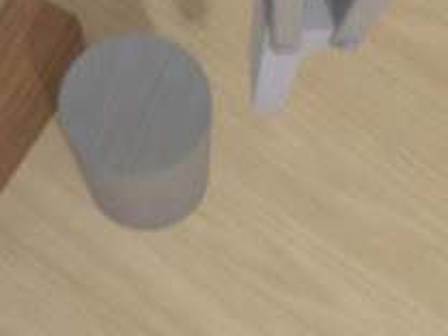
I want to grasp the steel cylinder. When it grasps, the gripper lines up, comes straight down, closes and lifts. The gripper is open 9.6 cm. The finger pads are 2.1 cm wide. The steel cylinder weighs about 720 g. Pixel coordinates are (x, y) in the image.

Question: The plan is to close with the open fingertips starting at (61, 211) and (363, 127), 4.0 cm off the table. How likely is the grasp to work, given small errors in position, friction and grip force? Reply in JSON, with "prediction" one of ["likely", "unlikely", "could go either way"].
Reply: {"prediction": "could go either way"}
